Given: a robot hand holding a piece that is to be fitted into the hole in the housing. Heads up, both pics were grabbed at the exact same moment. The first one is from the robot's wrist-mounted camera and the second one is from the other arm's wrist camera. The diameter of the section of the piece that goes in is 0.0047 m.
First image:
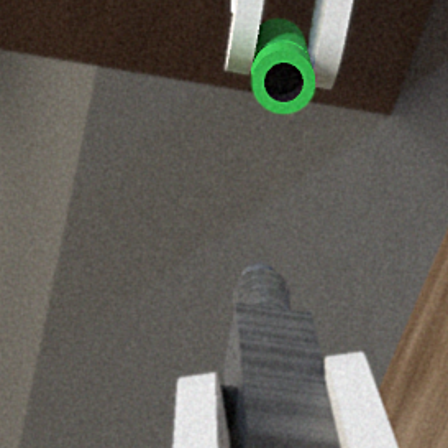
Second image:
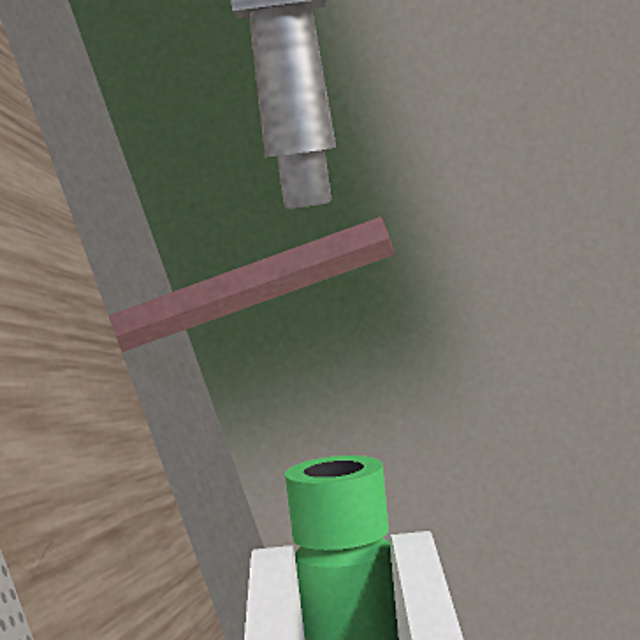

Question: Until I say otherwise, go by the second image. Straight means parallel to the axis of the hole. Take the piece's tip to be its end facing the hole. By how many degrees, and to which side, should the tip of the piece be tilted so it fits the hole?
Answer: 2° to the left
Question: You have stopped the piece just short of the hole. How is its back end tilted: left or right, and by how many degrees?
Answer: Left, 2°
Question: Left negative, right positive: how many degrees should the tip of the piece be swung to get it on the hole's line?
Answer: -2°
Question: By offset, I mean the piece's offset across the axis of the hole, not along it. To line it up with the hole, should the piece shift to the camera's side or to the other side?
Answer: the camera's side
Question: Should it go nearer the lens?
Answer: Yes
